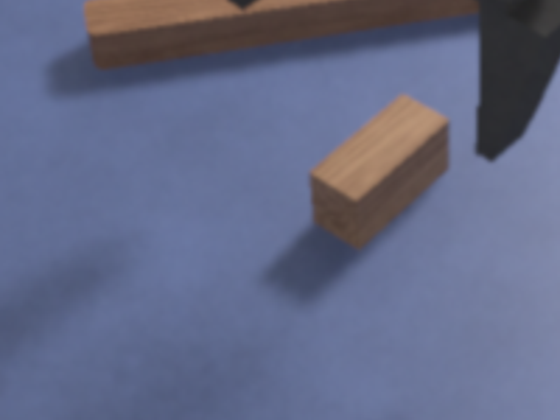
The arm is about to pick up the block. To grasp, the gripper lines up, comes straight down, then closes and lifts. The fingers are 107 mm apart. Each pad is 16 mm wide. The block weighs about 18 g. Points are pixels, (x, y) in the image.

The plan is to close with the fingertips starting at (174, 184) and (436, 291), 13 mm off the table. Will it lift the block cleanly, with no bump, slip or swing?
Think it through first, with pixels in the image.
Way in: clear.
Between the pads: nothing. They close 5 mm to the side of it.
Answer: No
